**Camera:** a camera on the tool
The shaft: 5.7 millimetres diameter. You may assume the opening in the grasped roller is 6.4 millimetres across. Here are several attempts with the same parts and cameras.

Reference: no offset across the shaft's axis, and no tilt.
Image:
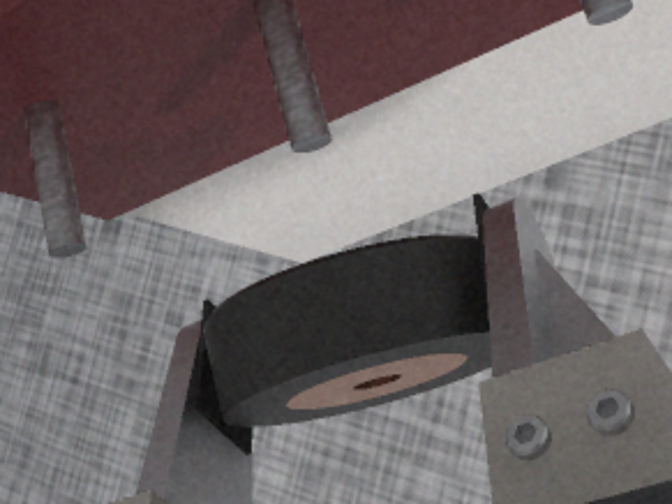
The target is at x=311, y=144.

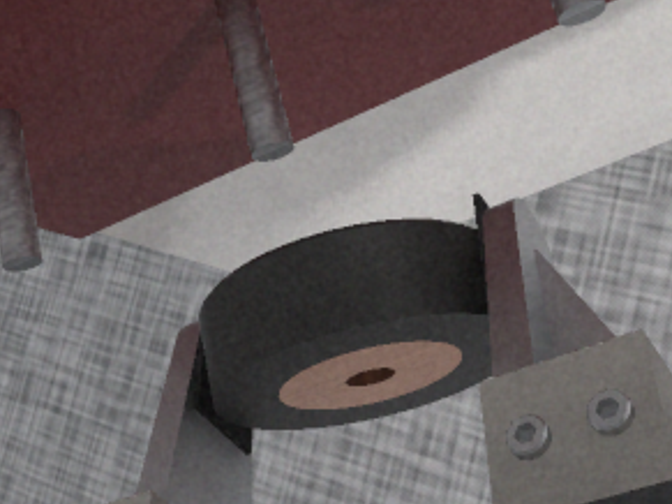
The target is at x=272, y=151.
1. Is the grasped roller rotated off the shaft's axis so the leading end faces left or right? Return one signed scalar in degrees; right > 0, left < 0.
1
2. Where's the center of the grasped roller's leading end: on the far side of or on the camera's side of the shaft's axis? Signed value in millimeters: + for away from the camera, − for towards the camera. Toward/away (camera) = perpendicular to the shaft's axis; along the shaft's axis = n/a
7.4
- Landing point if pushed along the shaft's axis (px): x=316, y=162
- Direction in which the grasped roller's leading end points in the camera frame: [-0.19, -0.85, 0.49]

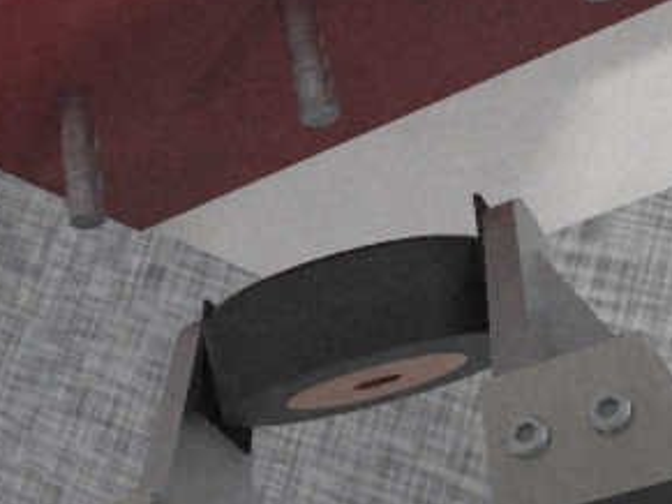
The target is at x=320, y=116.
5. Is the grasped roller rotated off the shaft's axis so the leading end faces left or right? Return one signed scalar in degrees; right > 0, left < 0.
-3
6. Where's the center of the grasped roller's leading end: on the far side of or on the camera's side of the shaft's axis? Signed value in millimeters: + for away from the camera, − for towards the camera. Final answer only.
-2.1
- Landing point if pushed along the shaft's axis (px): x=313, y=110
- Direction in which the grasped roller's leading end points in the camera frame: [-0.23, -0.89, 0.38]

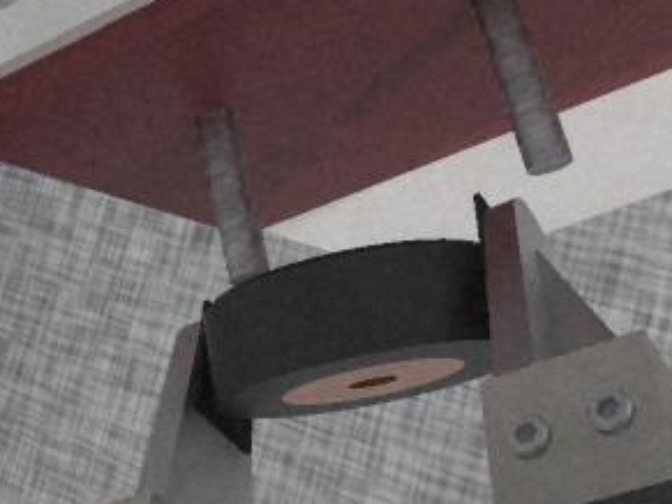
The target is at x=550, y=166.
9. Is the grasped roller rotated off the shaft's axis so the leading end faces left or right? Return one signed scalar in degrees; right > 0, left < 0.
3
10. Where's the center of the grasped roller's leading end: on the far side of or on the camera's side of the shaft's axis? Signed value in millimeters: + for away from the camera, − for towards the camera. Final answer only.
10.8
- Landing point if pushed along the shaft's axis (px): x=343, y=248
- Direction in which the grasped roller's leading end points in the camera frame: [-0.17, -0.91, 0.38]

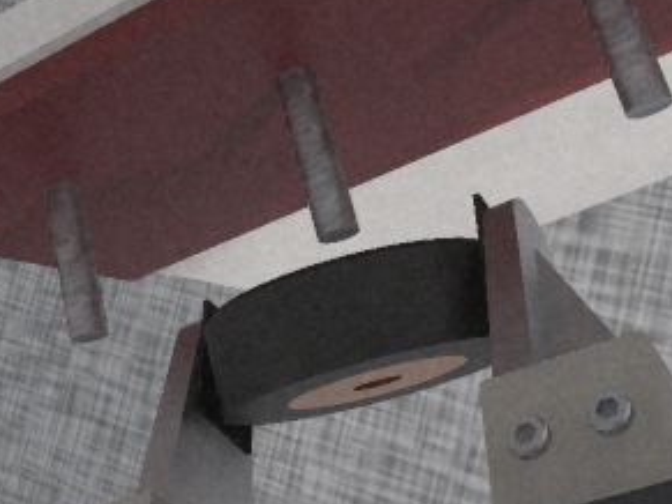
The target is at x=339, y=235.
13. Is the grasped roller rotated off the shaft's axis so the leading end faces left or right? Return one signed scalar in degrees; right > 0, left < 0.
0
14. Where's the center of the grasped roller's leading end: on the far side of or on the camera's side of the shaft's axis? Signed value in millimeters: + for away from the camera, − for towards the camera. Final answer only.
0.1
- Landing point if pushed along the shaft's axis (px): x=337, y=236
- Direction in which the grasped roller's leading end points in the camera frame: [-0.23, -0.90, 0.36]

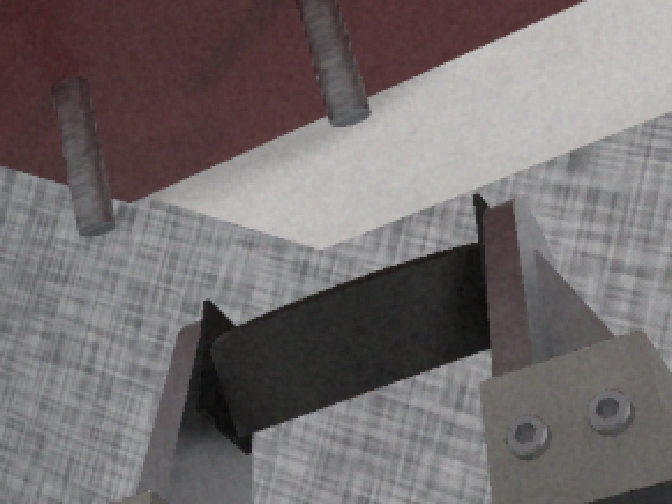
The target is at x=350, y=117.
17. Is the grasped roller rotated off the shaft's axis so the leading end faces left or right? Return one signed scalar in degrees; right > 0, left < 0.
-4
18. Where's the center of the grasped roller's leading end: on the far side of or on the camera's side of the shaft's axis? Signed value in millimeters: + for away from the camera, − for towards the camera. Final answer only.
4.5
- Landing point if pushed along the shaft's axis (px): x=311, y=141
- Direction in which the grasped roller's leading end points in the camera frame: [-0.33, -0.91, 0.24]

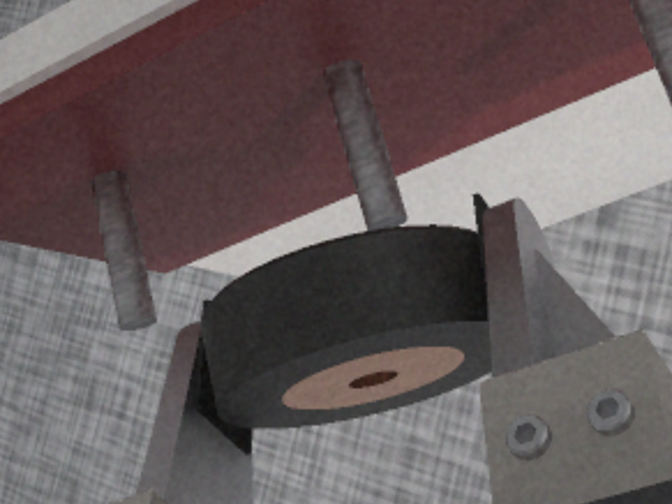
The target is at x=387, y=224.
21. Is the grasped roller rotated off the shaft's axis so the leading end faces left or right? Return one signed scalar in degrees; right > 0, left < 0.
1
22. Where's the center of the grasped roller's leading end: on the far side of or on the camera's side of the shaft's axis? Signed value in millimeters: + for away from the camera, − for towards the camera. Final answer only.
-4.4
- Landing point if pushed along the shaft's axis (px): x=333, y=229
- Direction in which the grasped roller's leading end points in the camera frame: [-0.21, -0.87, 0.45]

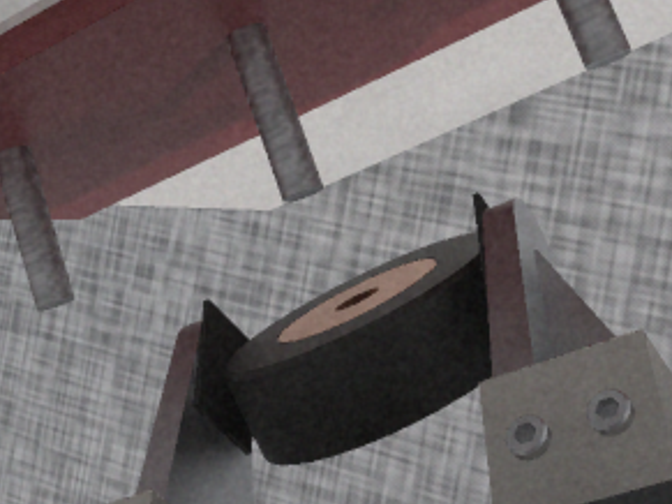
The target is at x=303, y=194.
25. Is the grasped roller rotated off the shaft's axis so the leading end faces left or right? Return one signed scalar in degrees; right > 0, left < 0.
-7
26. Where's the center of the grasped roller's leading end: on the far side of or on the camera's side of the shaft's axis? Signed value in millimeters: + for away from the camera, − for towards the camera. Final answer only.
1.3
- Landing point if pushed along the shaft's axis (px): x=317, y=191
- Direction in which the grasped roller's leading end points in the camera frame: [-0.45, -0.89, 0.01]
